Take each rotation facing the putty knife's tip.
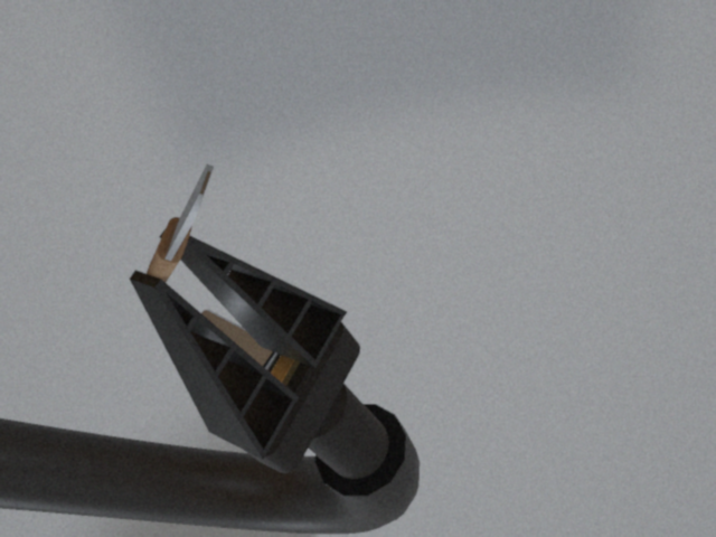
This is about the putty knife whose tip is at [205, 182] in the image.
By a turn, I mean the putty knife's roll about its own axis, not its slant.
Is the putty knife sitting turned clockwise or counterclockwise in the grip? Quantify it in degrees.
Counterclockwise, 15°

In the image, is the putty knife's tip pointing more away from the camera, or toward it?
Toward
